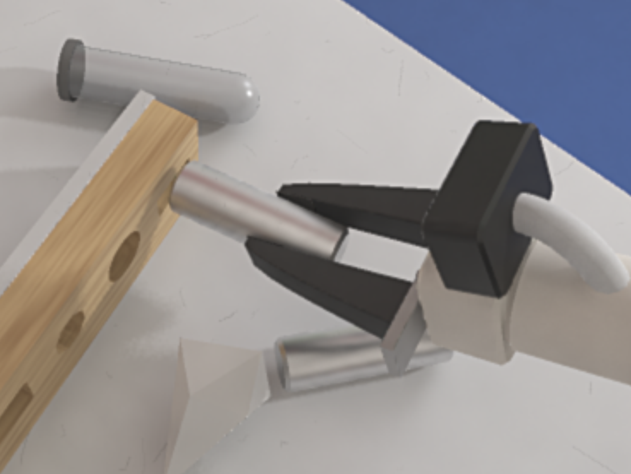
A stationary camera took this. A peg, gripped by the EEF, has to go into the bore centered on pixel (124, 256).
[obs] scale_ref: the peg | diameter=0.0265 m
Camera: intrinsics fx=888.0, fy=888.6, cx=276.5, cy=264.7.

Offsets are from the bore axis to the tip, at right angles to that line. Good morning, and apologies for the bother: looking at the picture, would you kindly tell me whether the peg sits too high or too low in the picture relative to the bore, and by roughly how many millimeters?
Too high, by 42.0 mm
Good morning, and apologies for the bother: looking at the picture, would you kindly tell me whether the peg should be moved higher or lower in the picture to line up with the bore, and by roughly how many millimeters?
Lower, by 42.0 mm
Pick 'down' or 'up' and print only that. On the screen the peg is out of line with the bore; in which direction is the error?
up
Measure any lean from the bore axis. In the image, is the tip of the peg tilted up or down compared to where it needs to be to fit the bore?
down
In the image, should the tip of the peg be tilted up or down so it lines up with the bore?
up
